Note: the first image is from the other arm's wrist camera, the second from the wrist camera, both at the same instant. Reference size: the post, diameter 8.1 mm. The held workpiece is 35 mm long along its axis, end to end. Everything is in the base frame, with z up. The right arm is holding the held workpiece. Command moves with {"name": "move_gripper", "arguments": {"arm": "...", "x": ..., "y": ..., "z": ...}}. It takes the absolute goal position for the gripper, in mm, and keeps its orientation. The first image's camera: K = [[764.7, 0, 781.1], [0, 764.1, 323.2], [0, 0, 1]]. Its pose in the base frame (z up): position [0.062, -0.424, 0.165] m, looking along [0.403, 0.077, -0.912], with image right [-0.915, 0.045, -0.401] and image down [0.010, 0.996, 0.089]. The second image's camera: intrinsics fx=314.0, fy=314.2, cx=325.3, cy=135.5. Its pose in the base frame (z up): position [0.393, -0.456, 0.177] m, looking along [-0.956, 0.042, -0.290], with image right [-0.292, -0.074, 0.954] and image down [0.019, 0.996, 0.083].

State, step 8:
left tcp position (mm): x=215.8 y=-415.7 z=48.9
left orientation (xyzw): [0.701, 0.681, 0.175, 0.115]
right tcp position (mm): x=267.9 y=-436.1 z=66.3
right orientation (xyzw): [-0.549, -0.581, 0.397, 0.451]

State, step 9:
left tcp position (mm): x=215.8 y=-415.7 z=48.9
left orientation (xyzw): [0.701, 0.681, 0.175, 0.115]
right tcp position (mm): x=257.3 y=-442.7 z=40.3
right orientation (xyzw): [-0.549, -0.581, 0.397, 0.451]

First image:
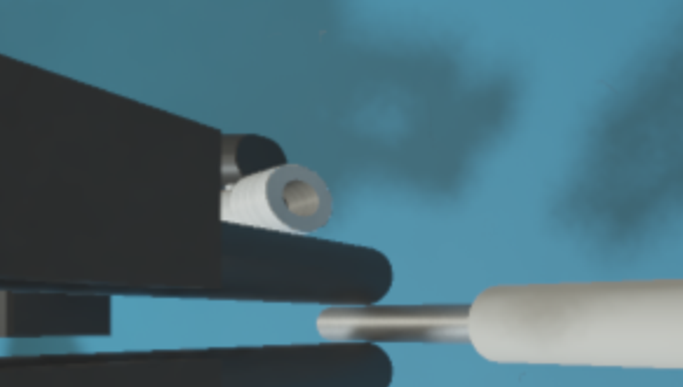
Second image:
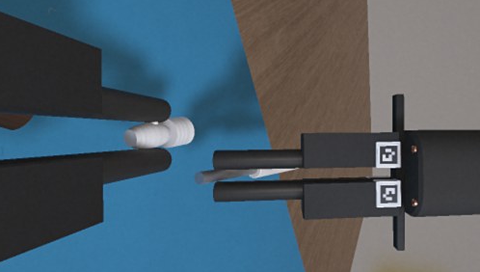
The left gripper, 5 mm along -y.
{"name": "move_gripper", "arguments": {"arm": "left", "x": 215.8, "y": -420.7, "z": 48.9}}
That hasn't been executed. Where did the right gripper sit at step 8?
x=267.9 y=-436.1 z=66.3
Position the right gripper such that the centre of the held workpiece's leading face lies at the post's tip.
{"name": "move_gripper", "arguments": {"arm": "right", "x": 245.0, "y": -412.9, "z": 43.4}}
